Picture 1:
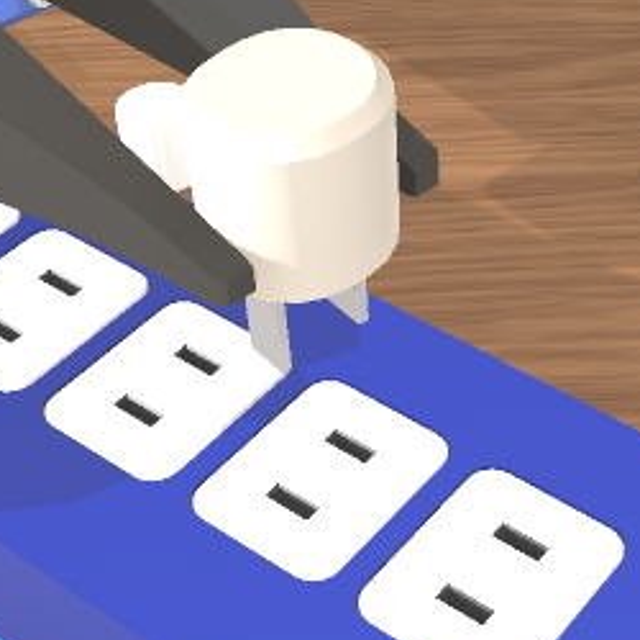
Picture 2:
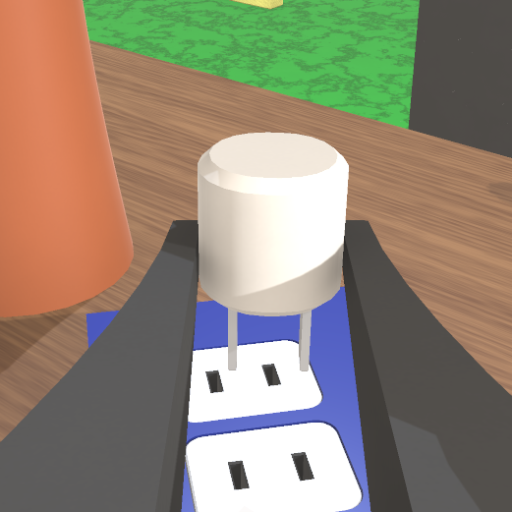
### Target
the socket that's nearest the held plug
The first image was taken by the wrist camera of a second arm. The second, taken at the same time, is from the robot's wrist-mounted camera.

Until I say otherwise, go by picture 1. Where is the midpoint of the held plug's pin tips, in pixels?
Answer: (310, 335)
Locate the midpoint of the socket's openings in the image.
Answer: (322, 473)
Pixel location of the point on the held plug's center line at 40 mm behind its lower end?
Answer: (285, 82)
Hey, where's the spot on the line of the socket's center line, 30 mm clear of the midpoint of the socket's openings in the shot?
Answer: (305, 317)
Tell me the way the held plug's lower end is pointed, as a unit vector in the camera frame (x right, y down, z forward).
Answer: [0.00, 0.69, 0.73]
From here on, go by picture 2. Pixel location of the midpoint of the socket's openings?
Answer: (270, 470)
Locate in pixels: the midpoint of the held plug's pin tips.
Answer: (267, 361)
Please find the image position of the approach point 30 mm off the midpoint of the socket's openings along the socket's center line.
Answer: (272, 344)
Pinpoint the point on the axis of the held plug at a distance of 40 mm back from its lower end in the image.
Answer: (273, 155)
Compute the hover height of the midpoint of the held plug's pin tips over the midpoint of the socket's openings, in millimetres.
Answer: 26 mm
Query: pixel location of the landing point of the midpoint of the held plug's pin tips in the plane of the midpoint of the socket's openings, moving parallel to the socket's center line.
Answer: (267, 471)
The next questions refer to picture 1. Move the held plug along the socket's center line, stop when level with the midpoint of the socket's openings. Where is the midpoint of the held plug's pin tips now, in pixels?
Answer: (324, 469)
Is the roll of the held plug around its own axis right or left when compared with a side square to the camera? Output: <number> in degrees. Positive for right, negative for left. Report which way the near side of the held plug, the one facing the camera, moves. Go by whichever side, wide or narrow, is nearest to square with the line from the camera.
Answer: 35
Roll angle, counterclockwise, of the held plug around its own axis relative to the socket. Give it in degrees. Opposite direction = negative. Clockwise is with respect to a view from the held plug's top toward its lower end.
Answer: -11
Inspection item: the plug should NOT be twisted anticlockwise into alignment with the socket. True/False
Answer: False
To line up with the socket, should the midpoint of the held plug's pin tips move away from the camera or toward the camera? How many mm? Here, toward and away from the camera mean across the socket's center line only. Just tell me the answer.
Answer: toward, 1 mm
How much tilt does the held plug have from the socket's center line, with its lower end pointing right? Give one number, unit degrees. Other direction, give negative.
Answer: 0
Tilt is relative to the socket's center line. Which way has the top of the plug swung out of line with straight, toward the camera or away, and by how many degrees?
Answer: Toward the camera, 2°
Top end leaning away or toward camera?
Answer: toward
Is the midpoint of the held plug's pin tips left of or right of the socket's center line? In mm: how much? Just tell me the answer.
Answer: 0 mm
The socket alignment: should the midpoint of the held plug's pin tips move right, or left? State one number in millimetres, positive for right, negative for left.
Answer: 0
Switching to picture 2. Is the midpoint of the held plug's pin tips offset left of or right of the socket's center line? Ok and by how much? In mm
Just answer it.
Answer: left, 1 mm
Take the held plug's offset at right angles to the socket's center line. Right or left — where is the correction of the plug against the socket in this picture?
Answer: Right
